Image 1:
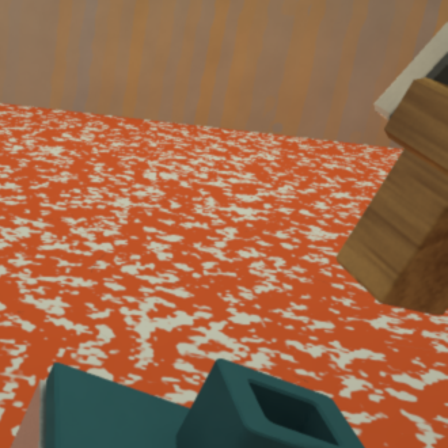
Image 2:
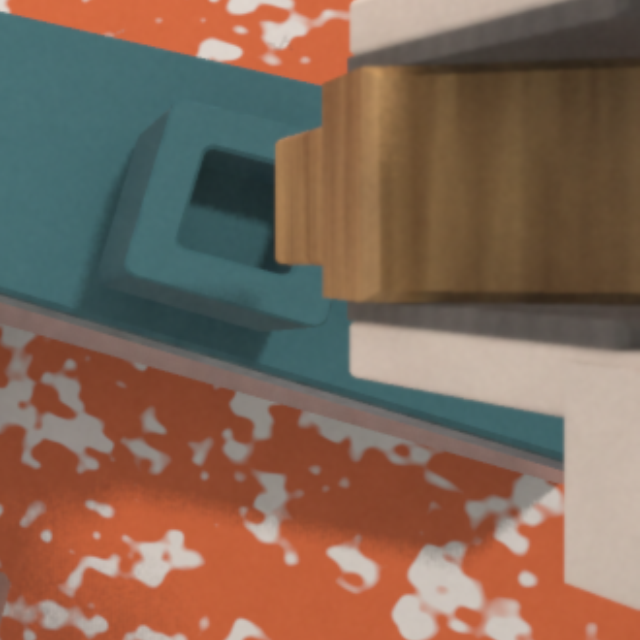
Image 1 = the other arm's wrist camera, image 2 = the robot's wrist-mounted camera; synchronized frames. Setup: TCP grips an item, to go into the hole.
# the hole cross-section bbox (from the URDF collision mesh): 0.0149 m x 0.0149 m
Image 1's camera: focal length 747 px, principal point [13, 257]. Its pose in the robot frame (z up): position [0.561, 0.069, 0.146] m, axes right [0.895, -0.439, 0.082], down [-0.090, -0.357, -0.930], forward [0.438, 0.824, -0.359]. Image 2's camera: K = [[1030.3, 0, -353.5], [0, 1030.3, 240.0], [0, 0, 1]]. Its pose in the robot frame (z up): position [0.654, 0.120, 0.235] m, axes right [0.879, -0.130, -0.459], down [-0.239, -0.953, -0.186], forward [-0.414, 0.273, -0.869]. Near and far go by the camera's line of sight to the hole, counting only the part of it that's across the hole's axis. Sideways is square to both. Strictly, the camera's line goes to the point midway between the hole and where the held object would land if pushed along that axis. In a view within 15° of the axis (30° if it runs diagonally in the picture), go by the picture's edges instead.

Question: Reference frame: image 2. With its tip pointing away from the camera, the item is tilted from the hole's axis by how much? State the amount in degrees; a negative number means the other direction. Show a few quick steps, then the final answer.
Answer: If it were straight, the item would be seen about 23° from end-on
It's seen about 19° from end-on
Its back end leans 23 - 19 = 4° towards the camera, so its tip points away from the camera
So: 4
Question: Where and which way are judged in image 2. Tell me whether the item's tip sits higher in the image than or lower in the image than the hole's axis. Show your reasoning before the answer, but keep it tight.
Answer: Tip at [344, 201], hole at [248, 210]
Gap along the axis ≈ 29.4 mm
Pushed straight in, it lands at [253, 232]
Its miss has a component of 22.5 px down in the image
Scale that way ≈ 7.28 px/mm
Offset = 22.5 / 7.28 = 3.1 mm
So: lower
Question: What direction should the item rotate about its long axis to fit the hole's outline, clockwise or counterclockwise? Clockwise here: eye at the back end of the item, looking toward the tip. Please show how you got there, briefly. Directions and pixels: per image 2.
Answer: Across its tip, its midline runs from [343, 144] to [344, 258]
Matched to the hole, that would run from [362, 146] to [325, 255]
So it's rolled about 17° counterclockwise
So: clockwise
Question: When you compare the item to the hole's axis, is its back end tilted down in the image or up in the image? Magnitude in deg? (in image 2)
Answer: 5 deg down
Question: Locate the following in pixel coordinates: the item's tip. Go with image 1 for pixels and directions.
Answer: [385, 288]
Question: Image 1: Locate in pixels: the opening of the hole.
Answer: [293, 411]
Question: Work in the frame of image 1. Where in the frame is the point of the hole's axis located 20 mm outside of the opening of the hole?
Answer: [345, 323]
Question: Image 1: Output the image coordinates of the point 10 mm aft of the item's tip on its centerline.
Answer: [418, 240]
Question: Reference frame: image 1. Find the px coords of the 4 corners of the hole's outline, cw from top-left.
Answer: [248, 379], [315, 402], [343, 446], [269, 420]
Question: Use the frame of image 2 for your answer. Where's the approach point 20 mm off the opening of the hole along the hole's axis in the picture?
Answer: [304, 187]
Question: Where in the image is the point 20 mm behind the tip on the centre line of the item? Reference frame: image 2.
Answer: [427, 191]
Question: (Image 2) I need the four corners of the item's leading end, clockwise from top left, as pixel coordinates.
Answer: [280, 146], [409, 143], [410, 258], [280, 257]
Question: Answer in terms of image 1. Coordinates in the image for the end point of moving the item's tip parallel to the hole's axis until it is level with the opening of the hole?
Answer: [305, 421]
